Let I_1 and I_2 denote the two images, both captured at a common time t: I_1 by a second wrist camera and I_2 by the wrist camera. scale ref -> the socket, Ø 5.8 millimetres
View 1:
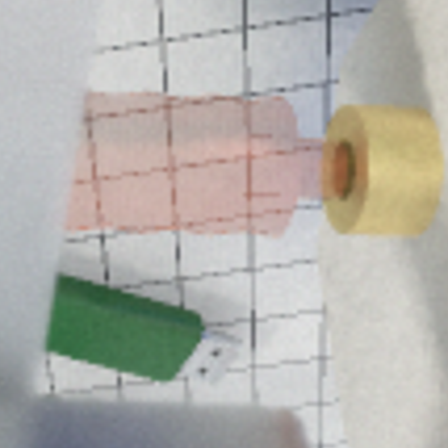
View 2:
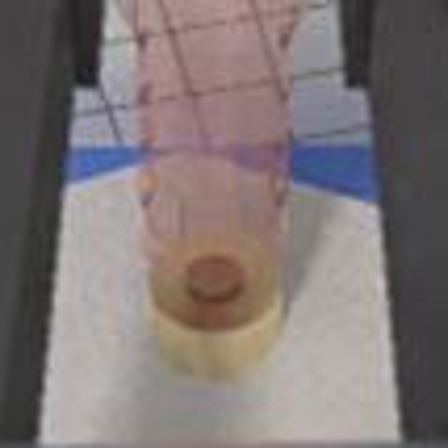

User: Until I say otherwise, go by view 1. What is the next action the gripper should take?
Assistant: It's lined up and straight, so guide it straight in.
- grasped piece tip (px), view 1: [337, 169]
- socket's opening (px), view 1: [343, 169]
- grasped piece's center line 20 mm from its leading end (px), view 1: [123, 161]
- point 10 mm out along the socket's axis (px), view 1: [237, 165]
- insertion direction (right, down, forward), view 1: [1.00, 0.04, 0.07]
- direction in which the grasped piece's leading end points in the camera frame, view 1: [1.00, 0.04, 0.07]
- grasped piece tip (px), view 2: [213, 274]
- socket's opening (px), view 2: [214, 278]
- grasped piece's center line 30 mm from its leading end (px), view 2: [213, 24]
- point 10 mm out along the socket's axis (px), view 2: [214, 203]
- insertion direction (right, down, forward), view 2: [-0.03, 0.79, 0.61]
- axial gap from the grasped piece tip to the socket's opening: 0.6 mm
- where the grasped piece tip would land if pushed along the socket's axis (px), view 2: [213, 278]
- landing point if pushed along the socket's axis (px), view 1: [343, 169]
